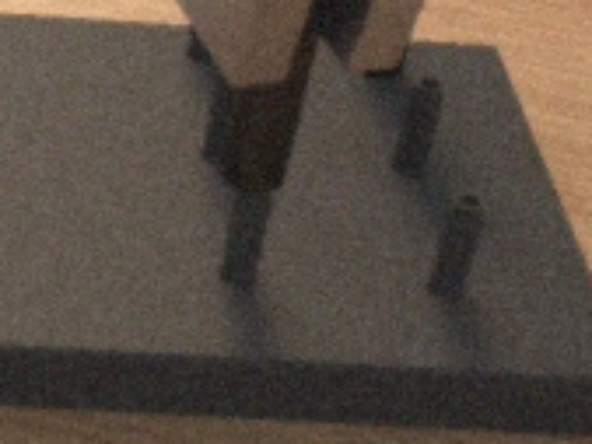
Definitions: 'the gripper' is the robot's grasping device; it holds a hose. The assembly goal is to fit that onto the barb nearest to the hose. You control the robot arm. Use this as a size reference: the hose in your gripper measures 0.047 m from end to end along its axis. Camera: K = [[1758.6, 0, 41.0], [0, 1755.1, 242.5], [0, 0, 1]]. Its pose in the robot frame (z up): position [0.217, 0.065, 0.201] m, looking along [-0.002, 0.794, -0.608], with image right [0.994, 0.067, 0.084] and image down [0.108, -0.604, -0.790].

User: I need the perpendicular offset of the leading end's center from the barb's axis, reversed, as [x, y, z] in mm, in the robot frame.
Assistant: [1.1, 0.6, 0.0]
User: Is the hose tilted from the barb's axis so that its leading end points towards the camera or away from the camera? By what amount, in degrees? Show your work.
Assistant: If it were straight, the hose would be seen about 56° from end-on
It's seen about 57° from end-on
Its top leans 57 - 56 = 1° away from the camera, so its leading end points towards the camera
Final answer: 1° towards
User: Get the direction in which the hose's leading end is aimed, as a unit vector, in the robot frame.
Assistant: [-0.03, -0.02, -1.00]
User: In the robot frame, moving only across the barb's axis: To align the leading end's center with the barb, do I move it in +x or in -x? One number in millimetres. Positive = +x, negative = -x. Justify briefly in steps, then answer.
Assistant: Move right ≈ 1.0 mm, along [0.99, -0.14, 0.00]
Move away from the camera ≈ 0.8 mm, along [0.14, 0.99, 0.00]
x: 1.0 × 0.99 + 0.8 × 0.14 = 1.1 mm
Final answer: 1.1
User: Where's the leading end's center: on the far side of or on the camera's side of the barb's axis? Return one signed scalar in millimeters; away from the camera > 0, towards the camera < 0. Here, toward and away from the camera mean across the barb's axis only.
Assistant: -0.8
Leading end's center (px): x=251, y=175
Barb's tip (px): x=255, y=187
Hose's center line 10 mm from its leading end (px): x=263, y=125
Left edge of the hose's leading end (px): x=219, y=168
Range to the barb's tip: 29.6 cm
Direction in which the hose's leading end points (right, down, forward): [-0.12, 0.79, 0.60]
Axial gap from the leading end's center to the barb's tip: 2.8 mm
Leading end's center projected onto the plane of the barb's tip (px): x=248, y=189
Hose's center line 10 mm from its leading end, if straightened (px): x=261, y=125
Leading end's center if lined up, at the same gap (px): x=257, y=174
